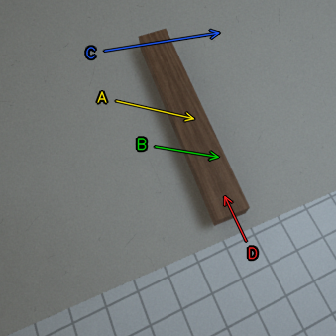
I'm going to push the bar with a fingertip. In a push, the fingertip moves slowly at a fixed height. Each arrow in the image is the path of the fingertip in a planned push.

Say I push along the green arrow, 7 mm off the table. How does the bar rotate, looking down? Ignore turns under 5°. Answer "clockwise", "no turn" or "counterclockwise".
counterclockwise
